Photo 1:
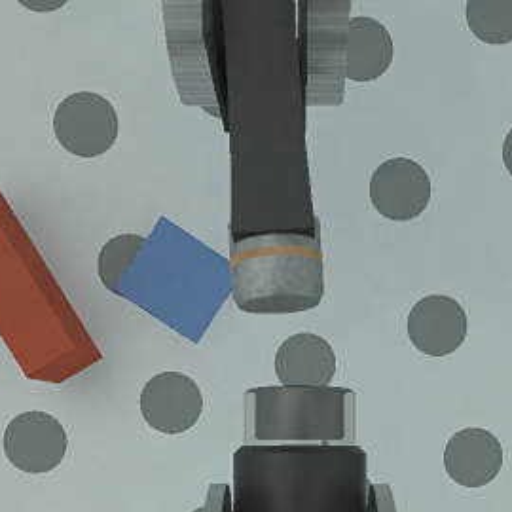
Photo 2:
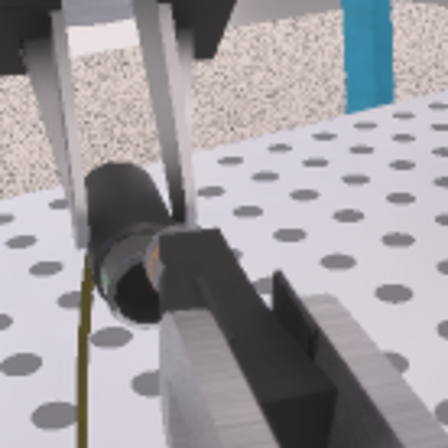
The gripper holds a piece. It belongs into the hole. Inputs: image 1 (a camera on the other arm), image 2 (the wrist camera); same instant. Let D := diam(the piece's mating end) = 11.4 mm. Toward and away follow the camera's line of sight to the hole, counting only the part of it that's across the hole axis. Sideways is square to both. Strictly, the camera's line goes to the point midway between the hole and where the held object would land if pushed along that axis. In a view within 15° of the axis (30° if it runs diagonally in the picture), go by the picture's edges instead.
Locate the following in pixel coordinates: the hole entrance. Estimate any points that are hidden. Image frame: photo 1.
[299, 391]
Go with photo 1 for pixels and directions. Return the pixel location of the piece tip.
[279, 305]
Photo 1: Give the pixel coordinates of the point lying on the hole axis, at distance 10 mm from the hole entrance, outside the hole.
[299, 321]
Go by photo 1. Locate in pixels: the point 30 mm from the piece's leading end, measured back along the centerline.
[263, 62]
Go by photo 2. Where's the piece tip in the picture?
[176, 253]
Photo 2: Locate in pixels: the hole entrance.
[150, 292]
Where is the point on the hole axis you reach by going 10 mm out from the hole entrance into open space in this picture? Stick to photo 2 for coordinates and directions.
[161, 322]
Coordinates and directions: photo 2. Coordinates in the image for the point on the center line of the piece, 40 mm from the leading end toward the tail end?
[264, 399]
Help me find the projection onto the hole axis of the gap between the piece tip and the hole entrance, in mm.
9 mm
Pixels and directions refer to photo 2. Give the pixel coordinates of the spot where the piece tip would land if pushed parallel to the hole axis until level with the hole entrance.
[164, 228]
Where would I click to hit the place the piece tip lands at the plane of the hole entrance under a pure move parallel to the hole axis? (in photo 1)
[279, 381]
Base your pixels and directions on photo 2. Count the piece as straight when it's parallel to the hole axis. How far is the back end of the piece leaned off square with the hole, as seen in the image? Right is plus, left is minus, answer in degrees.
4°
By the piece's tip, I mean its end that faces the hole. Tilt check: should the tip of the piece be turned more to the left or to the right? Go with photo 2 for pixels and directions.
right
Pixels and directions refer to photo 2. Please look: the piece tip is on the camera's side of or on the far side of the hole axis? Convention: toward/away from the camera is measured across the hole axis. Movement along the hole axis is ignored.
Camera's side
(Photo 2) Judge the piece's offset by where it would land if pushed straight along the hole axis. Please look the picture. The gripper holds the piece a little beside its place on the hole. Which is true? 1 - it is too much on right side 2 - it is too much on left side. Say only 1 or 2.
1
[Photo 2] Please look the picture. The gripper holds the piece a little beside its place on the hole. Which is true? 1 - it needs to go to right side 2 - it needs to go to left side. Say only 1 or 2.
2
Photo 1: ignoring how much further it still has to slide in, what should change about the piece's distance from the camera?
make it farther
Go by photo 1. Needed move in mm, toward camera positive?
-12 mm
